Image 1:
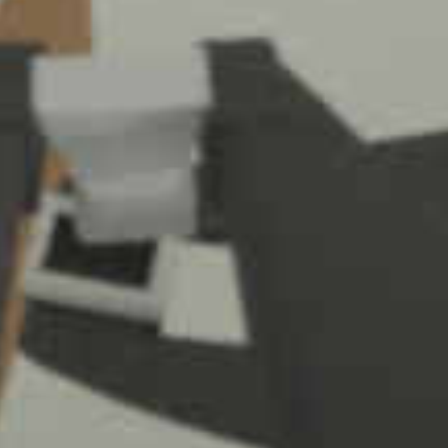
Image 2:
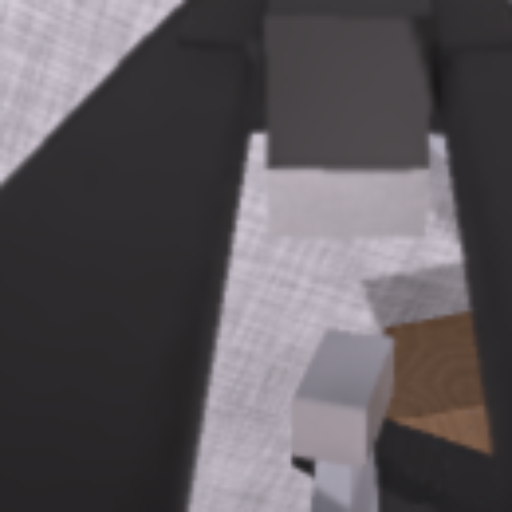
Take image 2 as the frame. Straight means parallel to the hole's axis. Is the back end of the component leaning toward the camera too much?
No
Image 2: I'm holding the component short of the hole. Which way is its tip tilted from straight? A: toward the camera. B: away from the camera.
A
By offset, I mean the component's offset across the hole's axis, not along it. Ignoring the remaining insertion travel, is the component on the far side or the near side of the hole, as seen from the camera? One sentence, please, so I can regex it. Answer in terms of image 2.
It is on the near side.
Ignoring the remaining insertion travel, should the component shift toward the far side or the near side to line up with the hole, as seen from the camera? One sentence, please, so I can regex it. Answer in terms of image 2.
It should shift toward the far side.
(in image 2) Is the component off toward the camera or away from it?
toward
